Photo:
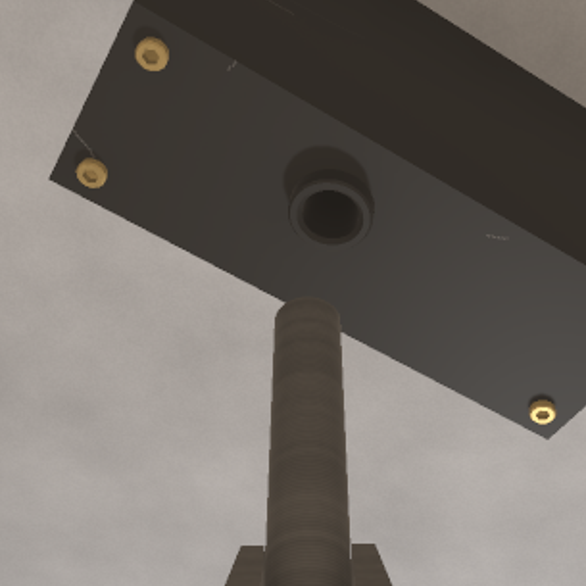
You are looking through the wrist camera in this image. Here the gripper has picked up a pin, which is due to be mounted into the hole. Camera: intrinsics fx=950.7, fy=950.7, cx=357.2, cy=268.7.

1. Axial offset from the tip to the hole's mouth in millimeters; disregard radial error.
25 mm

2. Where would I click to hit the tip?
[307, 322]

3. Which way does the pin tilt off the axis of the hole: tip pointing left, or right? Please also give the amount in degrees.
8° left

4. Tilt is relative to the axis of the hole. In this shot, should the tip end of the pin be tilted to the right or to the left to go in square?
It should be tilted to the right.

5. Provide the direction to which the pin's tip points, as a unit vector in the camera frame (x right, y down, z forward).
[-0.04, -0.60, 0.80]

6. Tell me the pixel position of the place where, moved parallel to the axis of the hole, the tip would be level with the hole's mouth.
[329, 217]

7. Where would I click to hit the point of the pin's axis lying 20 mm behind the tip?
[307, 435]

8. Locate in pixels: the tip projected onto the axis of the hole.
[307, 322]

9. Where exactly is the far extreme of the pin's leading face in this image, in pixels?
[302, 346]

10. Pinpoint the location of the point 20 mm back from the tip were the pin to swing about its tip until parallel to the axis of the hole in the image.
[283, 434]

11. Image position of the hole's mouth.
[329, 217]

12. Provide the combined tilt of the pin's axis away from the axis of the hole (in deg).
8
